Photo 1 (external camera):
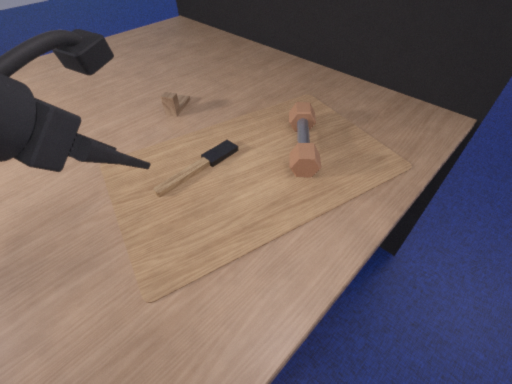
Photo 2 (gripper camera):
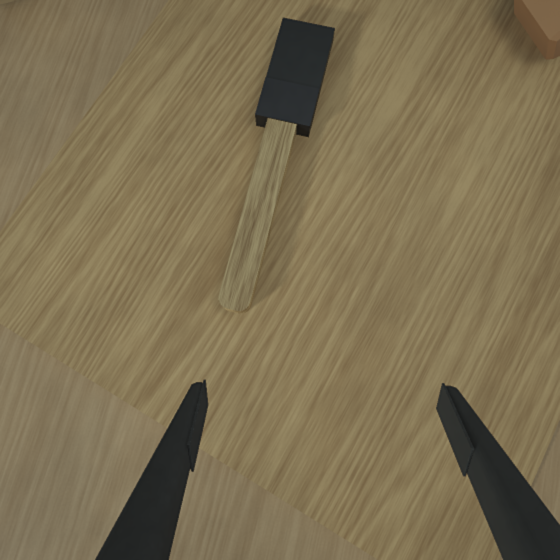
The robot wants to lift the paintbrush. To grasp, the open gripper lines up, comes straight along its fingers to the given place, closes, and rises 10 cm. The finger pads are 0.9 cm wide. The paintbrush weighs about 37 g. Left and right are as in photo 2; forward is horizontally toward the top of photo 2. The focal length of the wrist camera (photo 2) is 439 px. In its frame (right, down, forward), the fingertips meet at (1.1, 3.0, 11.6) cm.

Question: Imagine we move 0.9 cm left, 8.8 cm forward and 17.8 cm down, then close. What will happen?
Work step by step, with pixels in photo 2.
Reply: Open fingertips: (241, 249) and (328, 250)
Their height above the table: -4.4 cm
Way in: a finger hits the paintbrush at (229, 308).
Answer: A finger hits the paintbrush on the way in.
